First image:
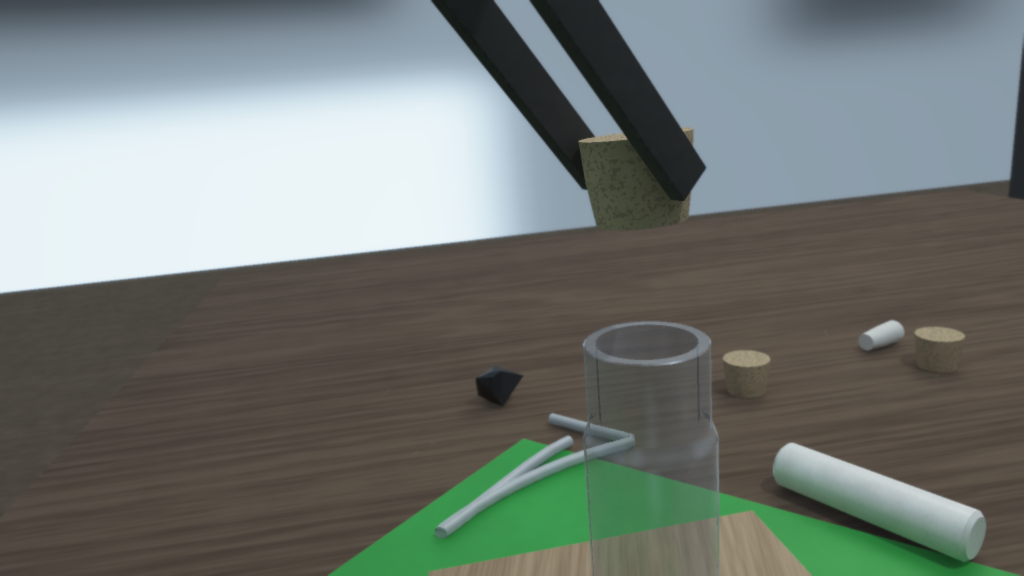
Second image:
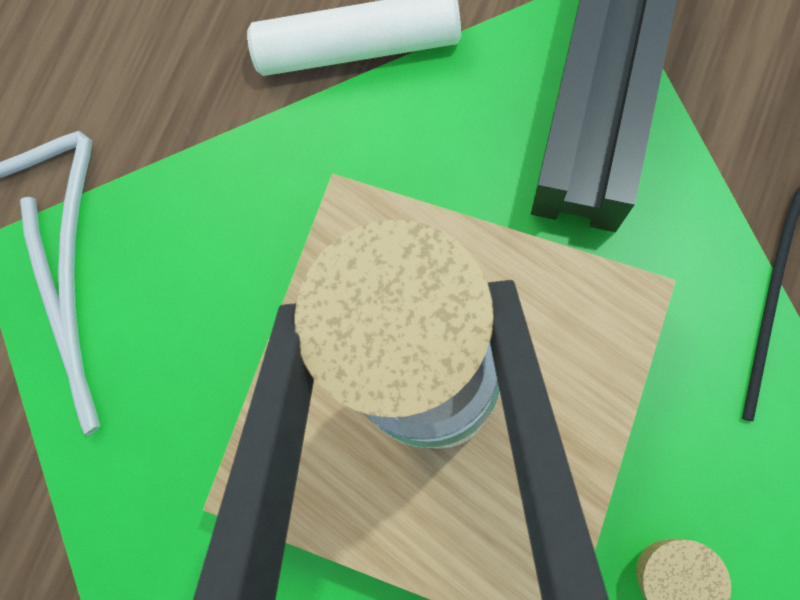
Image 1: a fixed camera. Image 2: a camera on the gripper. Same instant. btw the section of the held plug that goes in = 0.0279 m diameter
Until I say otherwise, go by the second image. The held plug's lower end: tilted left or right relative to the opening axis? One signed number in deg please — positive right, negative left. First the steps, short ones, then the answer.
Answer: Lower end at (409, 336)
20 mm back along its center line: (394, 319)
If it were straight, that would be at (399, 316)
The difference has a component of 5.1 px left
At about 6.56 px/mm, that's 5.1 / 6.56 = 0.8 mm
Its tail end leans asin(0.8 / 20) = 2° that way, so its lower end points right
Final answer: 2
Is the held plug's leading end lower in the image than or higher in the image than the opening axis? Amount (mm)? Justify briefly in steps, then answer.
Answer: Lower end at (409, 336), opening at (421, 359)
Gap along the axis ≈ 34.2 mm
Pushed straight in, it lands at (421, 359)
Its miss has a component of 0.5 px up in the image
Scale that way ≈ 4.46 px/mm
Offset = 0.5 / 4.46 = 0.1 mm
Final answer: 0.1 mm higher
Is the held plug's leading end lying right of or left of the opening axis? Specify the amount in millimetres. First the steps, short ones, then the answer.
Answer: Lower end at (409, 336), opening at (421, 359)
Gap along the axis ≈ 34.2 mm
Pushed straight in, it lands at (421, 359)
Its miss has a component of 0.0 px right
Scale that way ≈ 4.47 px/mm
Offset = 0.0 / 4.47 = 0.0 mm
Final answer: 0.0 mm
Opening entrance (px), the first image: (646, 341)
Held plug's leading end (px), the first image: (641, 220)
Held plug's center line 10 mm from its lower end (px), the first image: (639, 183)
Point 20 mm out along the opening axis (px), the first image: (643, 272)
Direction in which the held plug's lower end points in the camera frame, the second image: [0.13, 0.17, 0.98]
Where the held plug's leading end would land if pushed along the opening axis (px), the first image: (646, 341)
